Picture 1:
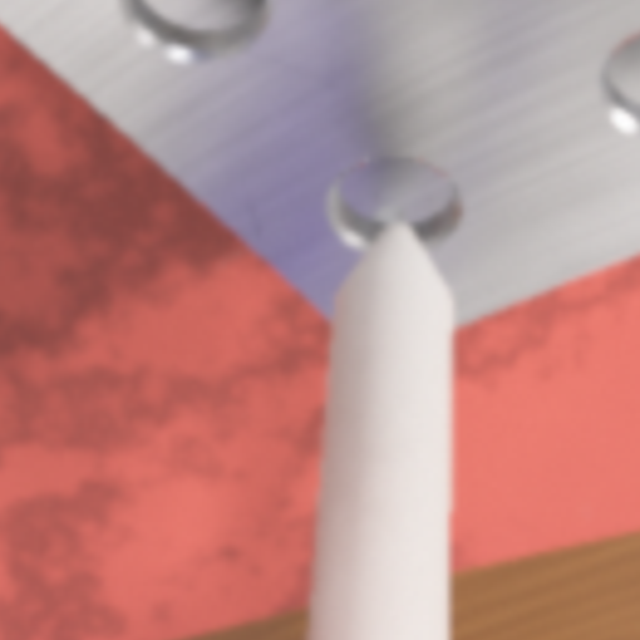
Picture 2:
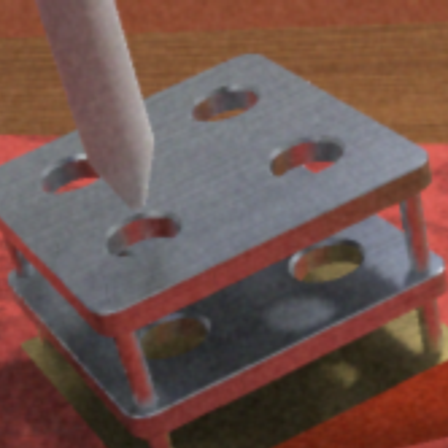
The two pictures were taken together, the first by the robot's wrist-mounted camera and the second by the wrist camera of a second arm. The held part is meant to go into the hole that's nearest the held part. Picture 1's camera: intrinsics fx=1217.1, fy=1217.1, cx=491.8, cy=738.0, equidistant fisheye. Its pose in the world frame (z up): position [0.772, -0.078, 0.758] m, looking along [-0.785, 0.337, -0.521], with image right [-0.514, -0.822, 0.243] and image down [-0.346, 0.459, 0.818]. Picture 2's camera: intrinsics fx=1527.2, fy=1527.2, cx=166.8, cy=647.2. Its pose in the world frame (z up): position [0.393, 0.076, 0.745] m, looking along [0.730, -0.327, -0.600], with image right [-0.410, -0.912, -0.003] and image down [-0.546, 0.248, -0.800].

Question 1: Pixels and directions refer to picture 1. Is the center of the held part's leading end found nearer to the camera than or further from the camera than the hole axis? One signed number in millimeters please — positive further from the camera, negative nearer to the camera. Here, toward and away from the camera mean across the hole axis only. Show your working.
Picture 1: tip at (397, 232), hole at (394, 208)
Picture 2: tip at (137, 205), hole at (141, 233)
Let g be the gap along the axis, d the offset away from picture 1's camera, and s the offset to the right in picture 1
s ≈ 0.6 mm
In picture 1 it looks 3.3 mm out along the axis: 0.66 g + 0.76 d = 3.3
In picture 2 it looks 5.8 mm out along the axis: 0.89 g - 0.43 d - 0.16 s = 5.8
Solving: g = 6.1 mm, d = -1.0 mm
Final answer: -1.0
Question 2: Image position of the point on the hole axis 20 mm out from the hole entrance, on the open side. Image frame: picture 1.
(388, 312)
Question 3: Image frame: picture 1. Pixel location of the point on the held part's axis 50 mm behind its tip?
(381, 561)
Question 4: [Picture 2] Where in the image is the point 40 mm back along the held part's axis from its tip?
(81, 25)
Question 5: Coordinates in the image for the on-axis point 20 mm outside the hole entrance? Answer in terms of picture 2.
(116, 147)
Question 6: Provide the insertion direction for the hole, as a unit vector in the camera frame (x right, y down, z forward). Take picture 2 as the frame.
[0.25, 0.70, 0.67]
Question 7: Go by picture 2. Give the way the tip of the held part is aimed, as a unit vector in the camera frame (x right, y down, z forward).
[0.26, 0.68, 0.69]
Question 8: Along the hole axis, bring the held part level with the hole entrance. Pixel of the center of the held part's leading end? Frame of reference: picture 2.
(145, 230)
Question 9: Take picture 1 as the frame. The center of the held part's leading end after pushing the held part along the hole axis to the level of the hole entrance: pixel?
(399, 203)
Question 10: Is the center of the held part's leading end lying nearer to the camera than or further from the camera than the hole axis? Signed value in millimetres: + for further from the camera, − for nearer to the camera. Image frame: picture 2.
0.7
